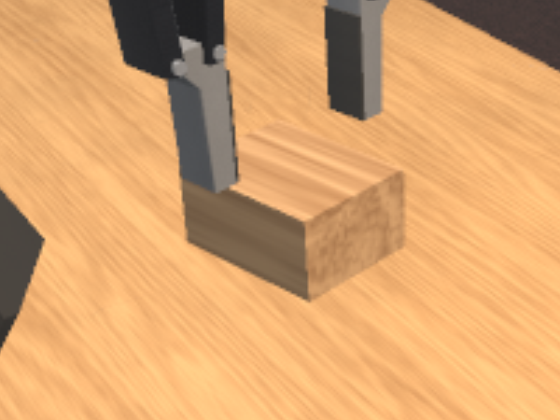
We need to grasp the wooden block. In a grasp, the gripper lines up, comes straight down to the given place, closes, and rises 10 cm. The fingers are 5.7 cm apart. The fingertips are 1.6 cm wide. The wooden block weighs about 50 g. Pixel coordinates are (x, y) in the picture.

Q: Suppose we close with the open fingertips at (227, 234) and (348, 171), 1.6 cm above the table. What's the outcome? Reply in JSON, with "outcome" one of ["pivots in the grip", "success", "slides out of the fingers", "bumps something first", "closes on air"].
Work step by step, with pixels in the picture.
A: Way in: clear.
The fingers overlap it by 1.4 cm from their tips.
Width at the pads: 4.6 cm
Once gripped, the pads press on it head-on.
Weight: about 50 g
Center of mass: (293, 206), 0.1 cm horizontally from the middle of where it's gripped
The pads can hold that.
Answer: {"outcome": "success"}
